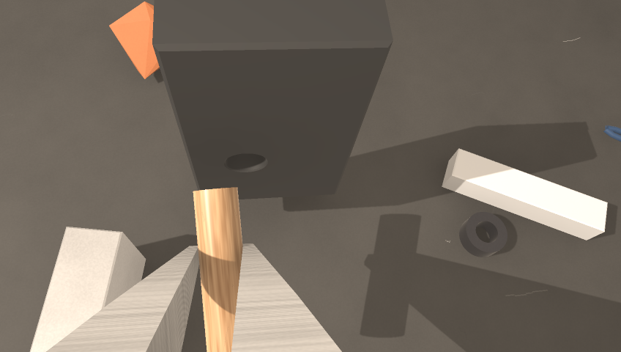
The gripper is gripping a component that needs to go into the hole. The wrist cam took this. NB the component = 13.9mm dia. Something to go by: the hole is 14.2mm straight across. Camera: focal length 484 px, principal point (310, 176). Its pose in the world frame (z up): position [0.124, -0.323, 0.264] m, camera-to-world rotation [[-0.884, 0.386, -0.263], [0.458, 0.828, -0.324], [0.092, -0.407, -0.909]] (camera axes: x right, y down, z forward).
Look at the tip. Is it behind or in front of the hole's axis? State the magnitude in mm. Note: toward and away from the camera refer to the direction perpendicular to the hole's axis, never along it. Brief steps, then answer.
Tip at (215, 189), hole at (246, 163)
Gap along the axis ≈ 13.4 mm
Pushed straight in, it lands at (214, 151)
Its miss has a component of 12.5 px toward the viewer
Scale that way ≈ 1.31 px/mm
Offset = 12.5 / 1.31 = 9.5 mm
So: In front, 9.5 mm

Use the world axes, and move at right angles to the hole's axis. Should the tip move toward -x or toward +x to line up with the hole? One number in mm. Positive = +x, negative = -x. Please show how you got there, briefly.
Move to the right ≈ 10.3 mm, along [-0.93, 0.37, -0.04]
Move away from the viewer ≈ 9.5 mm, along [0.04, -0.02, -1.00]
x: 10.3 × -0.93 + 9.5 × 0.04 = -9.2 mm
So: -9.2

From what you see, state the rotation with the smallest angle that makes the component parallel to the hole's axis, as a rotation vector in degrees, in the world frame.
[20, -8, -2]

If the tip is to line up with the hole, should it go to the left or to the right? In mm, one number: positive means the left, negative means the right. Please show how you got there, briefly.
Tip at (215, 189), hole at (246, 163)
Gap along the axis ≈ 13.4 mm
Pushed straight in, it lands at (214, 151)
Its miss has a component of 30.8 px to the left
Scale that way ≈ 3.0 px/mm
Offset = 30.8 / 3.0 = 10.3 mm
So: -10.3

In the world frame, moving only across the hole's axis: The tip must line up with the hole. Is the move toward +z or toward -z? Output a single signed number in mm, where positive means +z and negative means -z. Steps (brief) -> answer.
Move to the right ≈ 10.3 mm, along [-0.93, 0.37, -0.04]
Move away from the viewer ≈ 9.5 mm, along [0.04, -0.02, -1.00]
z: 10.3 × -0.04 + 9.5 × -1.0 = -9.9 mm
So: -9.9

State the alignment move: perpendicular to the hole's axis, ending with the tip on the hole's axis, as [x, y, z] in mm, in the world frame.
[-9.1, 3.7, -9.9]

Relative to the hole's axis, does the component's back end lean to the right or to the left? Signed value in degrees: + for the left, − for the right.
-3

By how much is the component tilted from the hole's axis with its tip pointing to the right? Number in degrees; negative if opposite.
-3

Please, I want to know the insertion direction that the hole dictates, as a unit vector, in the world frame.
[-0.37, -0.93, 0.00]

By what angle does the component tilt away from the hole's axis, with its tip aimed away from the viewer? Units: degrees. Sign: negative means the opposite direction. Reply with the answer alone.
-21

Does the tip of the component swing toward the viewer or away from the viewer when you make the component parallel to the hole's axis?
Away

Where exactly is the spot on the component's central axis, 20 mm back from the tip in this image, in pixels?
(221, 252)

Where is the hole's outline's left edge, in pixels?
(225, 163)

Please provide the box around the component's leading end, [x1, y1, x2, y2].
[193, 187, 237, 191]

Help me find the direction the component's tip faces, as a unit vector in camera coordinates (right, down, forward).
[-0.10, -0.99, 0.04]

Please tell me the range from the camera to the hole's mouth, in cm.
17.0 cm

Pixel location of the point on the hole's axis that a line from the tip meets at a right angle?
(247, 199)
